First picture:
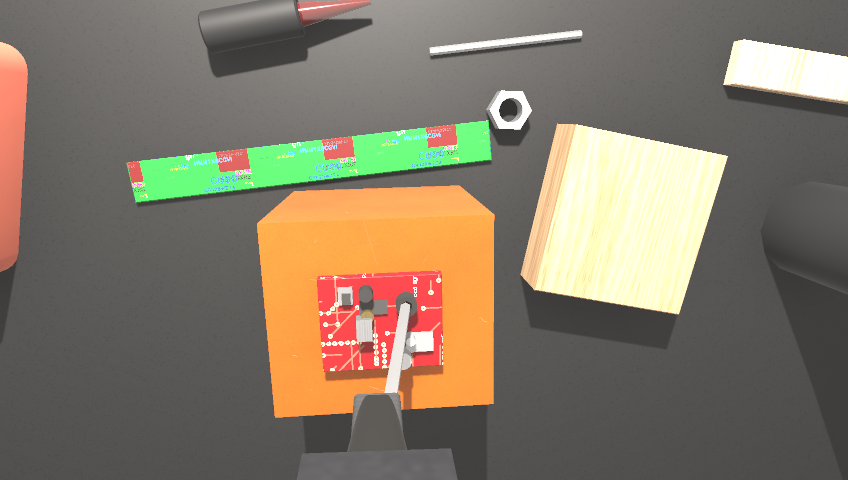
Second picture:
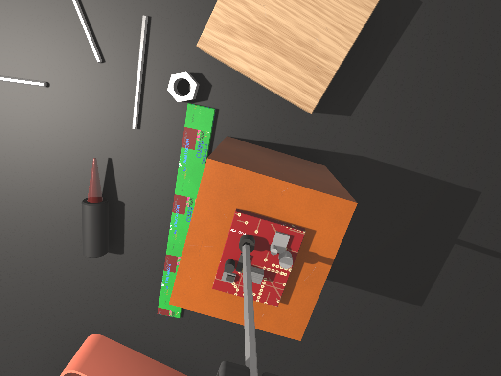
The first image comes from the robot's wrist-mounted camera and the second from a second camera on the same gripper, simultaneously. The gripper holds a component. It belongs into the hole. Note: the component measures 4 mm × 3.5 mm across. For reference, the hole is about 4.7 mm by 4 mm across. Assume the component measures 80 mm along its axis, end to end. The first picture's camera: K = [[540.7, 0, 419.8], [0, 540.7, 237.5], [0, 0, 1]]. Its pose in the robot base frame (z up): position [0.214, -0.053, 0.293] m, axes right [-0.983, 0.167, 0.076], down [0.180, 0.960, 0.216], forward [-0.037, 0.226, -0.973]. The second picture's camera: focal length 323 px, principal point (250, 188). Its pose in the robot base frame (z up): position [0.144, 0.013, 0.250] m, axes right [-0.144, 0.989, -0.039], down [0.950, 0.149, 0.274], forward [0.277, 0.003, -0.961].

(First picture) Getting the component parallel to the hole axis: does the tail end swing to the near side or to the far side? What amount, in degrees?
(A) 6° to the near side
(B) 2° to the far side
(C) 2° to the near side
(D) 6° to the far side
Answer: A

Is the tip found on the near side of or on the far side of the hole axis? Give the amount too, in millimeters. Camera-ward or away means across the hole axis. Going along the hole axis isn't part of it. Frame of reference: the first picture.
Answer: 0 mm

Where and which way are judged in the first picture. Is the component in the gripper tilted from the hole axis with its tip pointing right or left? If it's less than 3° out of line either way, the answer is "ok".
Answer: right
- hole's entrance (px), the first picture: (406, 306)
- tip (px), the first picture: (405, 306)
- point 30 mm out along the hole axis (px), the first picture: (411, 339)
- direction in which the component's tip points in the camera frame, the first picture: [0.05, -0.33, 0.94]
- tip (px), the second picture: (246, 247)
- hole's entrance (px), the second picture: (246, 246)
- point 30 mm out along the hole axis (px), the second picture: (243, 278)
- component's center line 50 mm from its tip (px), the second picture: (249, 328)
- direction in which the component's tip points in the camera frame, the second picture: [-0.04, -0.42, 0.91]
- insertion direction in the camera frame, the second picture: [0.04, -0.27, 0.96]
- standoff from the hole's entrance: 0 mm
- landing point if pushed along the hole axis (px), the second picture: (246, 246)
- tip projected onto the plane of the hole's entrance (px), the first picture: (405, 306)
